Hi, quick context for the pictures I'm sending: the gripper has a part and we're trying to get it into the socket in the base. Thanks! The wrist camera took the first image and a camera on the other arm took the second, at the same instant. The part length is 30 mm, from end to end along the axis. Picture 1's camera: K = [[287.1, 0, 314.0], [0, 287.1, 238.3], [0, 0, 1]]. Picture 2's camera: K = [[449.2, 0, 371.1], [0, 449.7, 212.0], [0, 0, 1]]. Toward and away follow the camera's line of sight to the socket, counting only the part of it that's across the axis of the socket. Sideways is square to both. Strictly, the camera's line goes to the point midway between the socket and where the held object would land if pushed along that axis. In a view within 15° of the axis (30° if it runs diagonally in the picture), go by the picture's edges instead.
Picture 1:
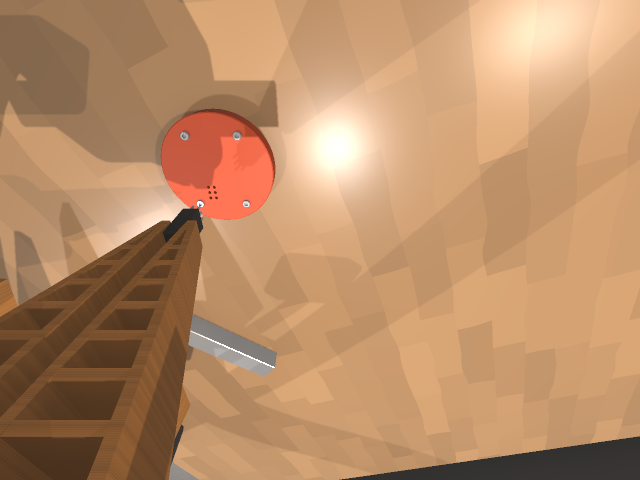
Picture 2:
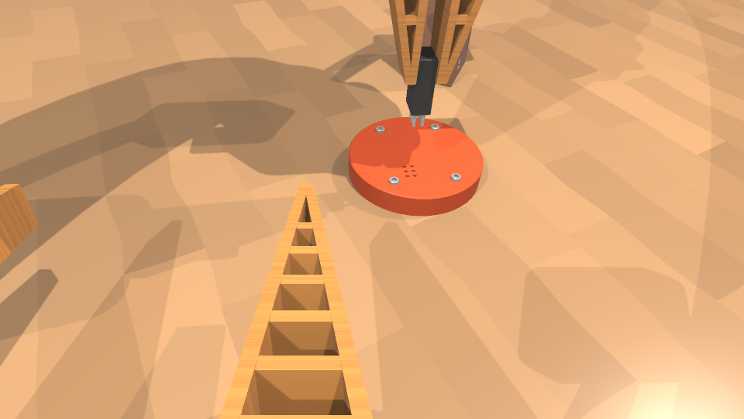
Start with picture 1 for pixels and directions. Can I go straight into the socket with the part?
Yes. It's lined up and straight, so slide it straight in.
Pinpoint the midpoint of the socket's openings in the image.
[212, 192]
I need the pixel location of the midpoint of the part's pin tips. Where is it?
[197, 212]
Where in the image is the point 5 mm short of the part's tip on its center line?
[194, 217]
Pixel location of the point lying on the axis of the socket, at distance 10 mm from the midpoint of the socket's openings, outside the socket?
[207, 199]
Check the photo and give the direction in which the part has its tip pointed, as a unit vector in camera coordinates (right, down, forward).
[0.00, -0.54, 0.84]
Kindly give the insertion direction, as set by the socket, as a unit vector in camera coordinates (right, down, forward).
[0.00, -0.54, 0.84]
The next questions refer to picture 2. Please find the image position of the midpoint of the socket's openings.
[409, 170]
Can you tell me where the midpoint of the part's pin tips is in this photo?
[416, 121]
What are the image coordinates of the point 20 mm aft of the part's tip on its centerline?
[421, 77]
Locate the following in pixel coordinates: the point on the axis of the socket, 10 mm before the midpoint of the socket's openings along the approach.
[411, 153]
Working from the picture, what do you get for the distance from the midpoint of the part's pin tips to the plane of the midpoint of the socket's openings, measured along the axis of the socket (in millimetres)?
26.8 mm
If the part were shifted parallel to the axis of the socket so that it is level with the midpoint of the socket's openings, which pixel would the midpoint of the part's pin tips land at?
[409, 170]
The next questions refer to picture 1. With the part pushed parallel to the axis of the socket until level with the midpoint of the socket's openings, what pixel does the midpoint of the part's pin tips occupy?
[212, 192]
